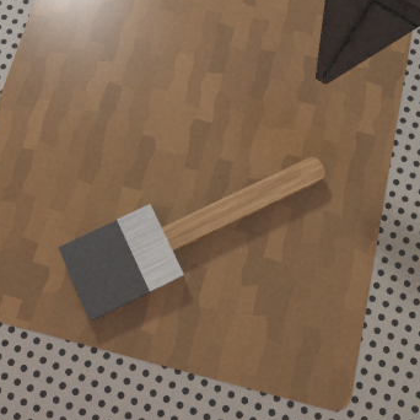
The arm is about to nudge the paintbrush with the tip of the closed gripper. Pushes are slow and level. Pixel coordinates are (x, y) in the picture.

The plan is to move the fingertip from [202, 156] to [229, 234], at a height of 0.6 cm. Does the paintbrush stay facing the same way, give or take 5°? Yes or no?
No
